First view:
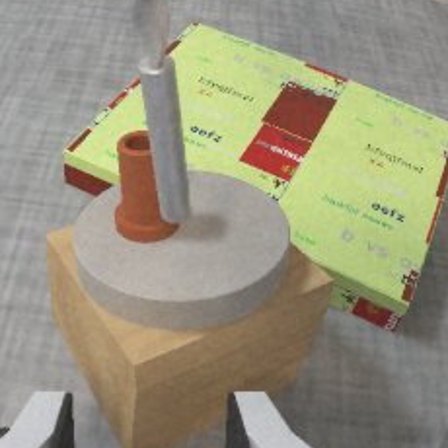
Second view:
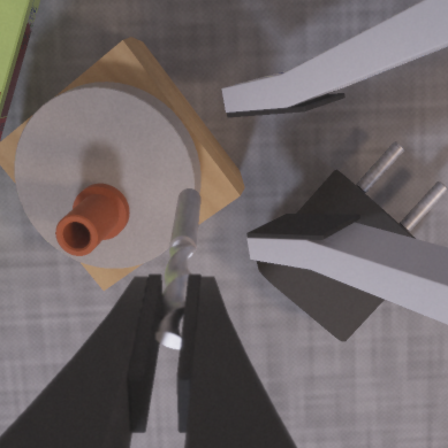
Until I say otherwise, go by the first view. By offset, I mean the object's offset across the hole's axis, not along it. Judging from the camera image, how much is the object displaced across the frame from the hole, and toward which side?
5.9 mm toward the right

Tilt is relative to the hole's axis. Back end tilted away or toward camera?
toward

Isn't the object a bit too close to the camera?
Yes

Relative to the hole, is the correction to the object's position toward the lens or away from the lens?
Away from the lens

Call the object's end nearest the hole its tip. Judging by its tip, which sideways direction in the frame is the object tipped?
Right
